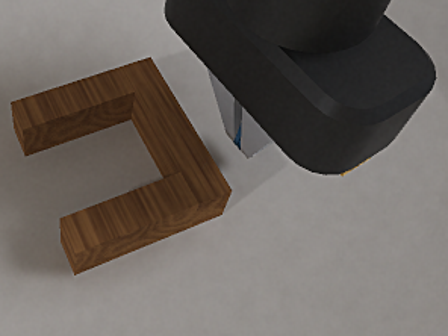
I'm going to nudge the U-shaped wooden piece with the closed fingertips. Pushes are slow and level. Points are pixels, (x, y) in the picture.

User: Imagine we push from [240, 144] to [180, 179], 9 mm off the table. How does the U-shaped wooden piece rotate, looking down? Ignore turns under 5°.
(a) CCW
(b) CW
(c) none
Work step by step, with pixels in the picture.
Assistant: In the picture, it goes mostly left.
The center of mass is at [128, 153].
The push's line passes below the center of mass.
Pushing left, below the center of mass, turns it clockwise.
Answer: b
